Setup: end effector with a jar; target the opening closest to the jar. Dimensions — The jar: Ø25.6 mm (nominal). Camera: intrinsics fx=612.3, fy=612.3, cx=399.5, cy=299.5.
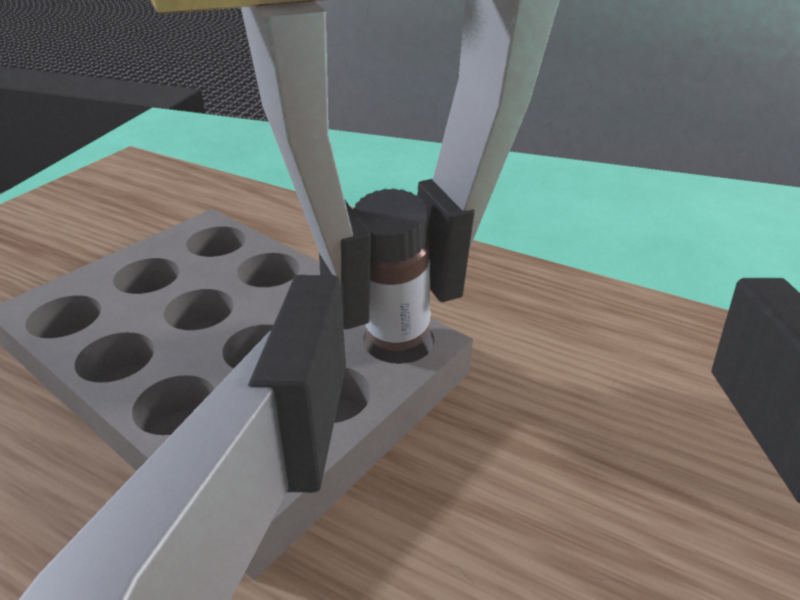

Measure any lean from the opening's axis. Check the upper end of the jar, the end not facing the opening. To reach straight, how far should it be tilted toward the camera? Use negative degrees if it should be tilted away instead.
-10°

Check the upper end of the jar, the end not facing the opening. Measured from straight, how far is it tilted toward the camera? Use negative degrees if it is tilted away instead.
10°

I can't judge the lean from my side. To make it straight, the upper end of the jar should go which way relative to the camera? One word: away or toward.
away

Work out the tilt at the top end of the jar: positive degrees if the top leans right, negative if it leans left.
-3°

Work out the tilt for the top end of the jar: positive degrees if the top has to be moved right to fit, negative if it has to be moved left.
+3°

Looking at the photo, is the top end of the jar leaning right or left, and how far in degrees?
Left, 3°
